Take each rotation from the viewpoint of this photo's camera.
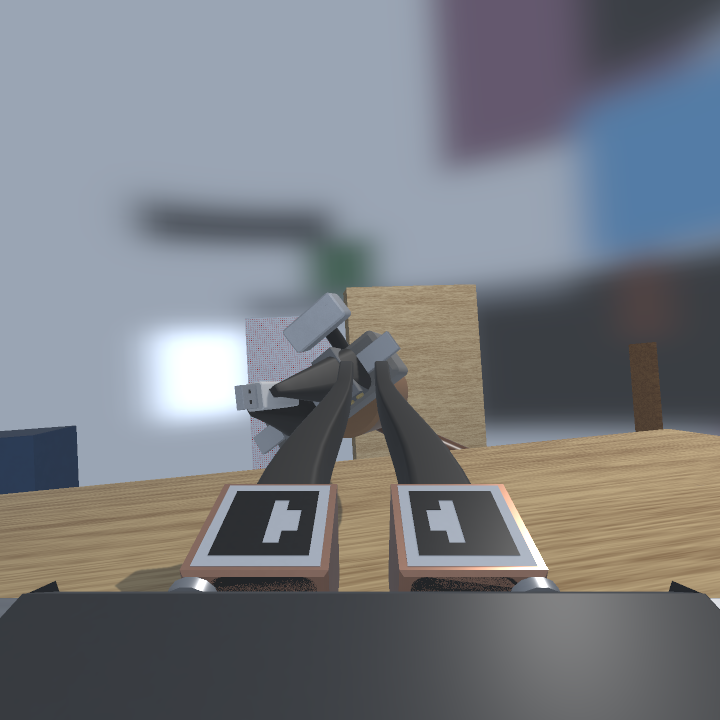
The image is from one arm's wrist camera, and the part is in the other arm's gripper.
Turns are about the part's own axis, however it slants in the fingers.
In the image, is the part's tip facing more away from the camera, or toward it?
toward
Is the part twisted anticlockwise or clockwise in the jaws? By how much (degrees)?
27.6° clockwise
